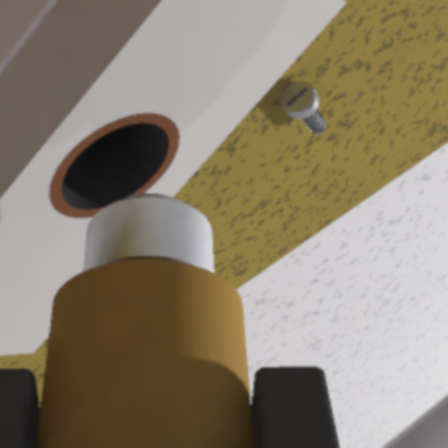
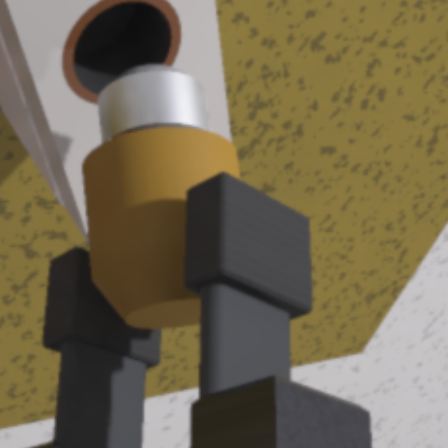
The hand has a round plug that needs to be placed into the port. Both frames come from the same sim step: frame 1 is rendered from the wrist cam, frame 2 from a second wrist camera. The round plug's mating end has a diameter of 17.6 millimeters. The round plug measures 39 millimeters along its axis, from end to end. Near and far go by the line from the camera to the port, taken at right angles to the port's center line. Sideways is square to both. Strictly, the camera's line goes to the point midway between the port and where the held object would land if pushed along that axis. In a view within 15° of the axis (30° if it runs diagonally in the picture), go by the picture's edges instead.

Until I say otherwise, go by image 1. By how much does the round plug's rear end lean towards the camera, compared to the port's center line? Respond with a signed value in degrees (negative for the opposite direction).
11
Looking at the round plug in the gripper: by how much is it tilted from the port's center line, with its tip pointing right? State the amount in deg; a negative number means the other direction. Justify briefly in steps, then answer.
Tip at (149, 218)
20 mm back along its center line: (147, 355)
If it were straight, that would be at (225, 336)
The difference has a component of 76.0 px left
At about 8.14 px/mm, that's 76.0 / 8.14 = 9.3 mm
Its rear end leans asin(9.3 / 20) = 28° that way, so its tip points right
So: 28
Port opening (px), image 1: (117, 167)
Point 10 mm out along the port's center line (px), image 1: (148, 216)
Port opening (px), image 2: (123, 50)
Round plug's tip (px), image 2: (150, 85)
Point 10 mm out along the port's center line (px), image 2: (149, 83)
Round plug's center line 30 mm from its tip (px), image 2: (171, 258)
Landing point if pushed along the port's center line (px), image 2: (123, 50)
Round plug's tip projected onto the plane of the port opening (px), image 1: (116, 167)
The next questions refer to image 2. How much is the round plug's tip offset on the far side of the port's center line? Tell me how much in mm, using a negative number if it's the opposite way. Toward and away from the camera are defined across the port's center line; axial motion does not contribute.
0.0
